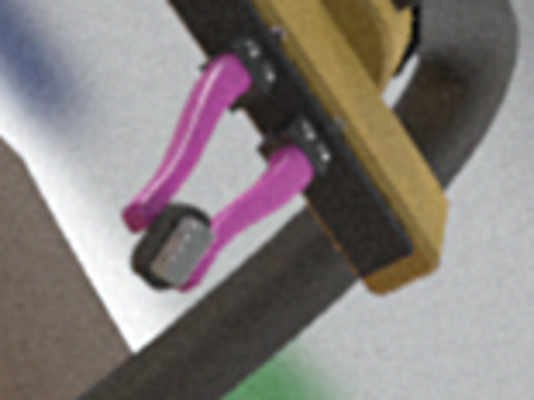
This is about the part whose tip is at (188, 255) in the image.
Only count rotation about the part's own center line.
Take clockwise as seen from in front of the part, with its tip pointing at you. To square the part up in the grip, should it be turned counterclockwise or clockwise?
clockwise
